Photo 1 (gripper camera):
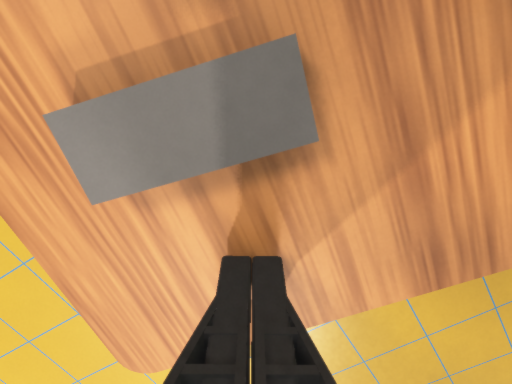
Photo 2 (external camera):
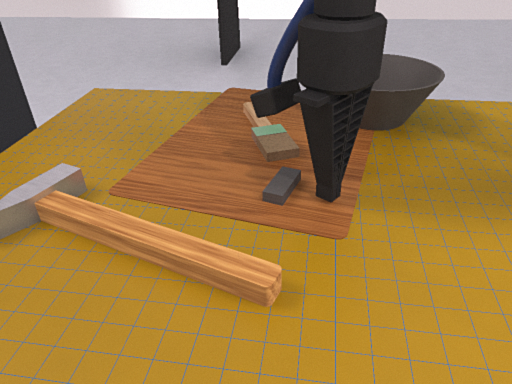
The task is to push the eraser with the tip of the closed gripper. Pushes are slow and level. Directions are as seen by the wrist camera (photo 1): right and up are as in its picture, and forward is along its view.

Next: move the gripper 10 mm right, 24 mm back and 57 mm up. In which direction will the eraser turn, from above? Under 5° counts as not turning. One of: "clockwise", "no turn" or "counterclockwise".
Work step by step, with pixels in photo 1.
The push goes from (251, 283) to (296, 50).
In photo 1, it goes mostly up.
The center of mass is at (188, 123).
The push's line passes right of the center of mass.
Pushing up, right of the center of mass, turns it counterclockwise.
Answer: counterclockwise

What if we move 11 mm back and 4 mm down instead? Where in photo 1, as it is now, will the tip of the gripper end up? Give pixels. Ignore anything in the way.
(251, 309)
